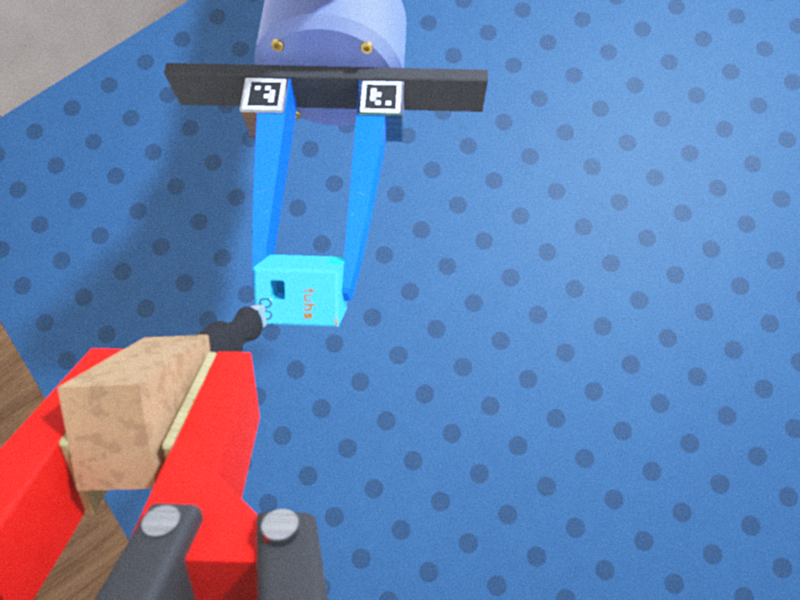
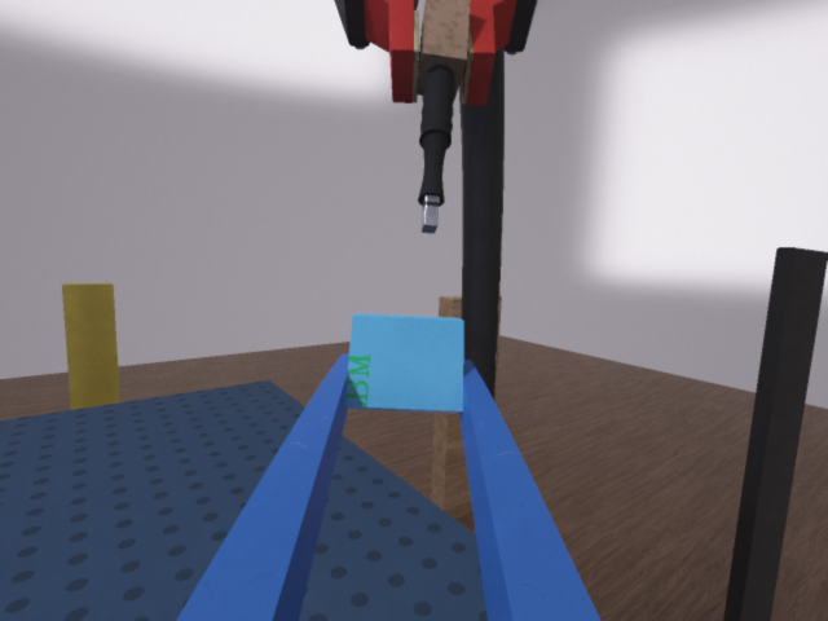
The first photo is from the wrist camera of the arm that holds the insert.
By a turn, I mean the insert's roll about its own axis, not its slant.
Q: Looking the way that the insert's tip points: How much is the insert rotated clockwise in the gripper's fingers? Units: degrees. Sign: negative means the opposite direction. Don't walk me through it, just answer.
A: -5.1

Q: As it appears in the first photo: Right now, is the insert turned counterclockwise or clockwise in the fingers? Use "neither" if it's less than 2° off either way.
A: Counterclockwise

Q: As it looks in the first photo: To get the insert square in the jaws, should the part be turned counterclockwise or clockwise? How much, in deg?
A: Clockwise, 5.1°

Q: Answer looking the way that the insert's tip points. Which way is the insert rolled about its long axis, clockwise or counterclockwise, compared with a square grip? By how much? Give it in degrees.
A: Counterclockwise, 5.1°
